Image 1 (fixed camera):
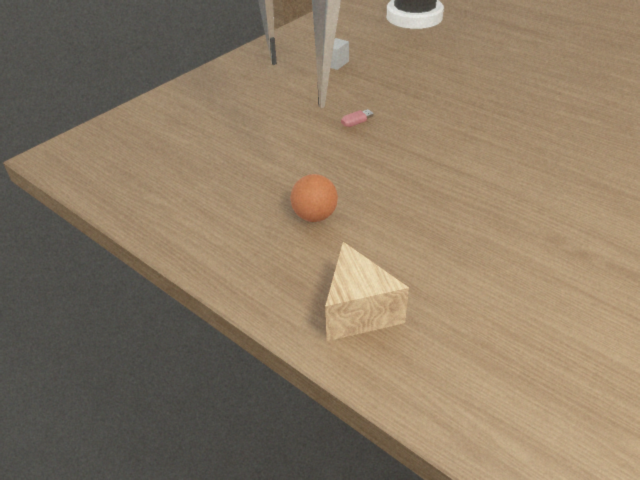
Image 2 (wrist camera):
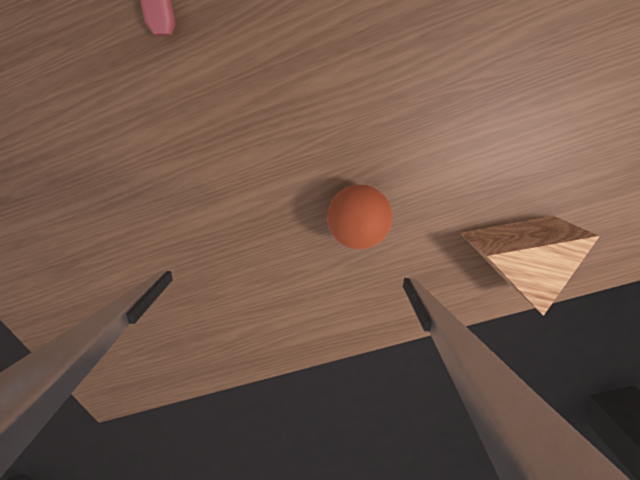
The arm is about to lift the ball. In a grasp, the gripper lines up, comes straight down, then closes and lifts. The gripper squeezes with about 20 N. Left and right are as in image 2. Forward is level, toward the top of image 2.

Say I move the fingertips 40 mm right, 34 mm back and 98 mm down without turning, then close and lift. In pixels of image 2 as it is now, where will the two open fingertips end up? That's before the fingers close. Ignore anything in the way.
[295, 247] and [417, 251]

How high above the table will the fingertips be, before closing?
28 mm

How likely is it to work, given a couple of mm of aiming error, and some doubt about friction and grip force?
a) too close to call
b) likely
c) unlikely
c

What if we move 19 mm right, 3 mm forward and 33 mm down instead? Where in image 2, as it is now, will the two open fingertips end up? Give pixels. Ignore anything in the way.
[239, 236] and [424, 242]

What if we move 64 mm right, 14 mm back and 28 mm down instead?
[329, 271] and [510, 276]

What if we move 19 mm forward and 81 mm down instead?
[225, 183] and [372, 188]

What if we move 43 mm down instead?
[209, 234] and [382, 239]

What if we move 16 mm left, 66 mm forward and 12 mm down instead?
[105, 90] and [370, 100]

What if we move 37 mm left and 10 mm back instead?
[86, 297] and [311, 303]

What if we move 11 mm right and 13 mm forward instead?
[196, 246] and [436, 253]

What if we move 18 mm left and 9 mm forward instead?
[120, 254] and [358, 261]
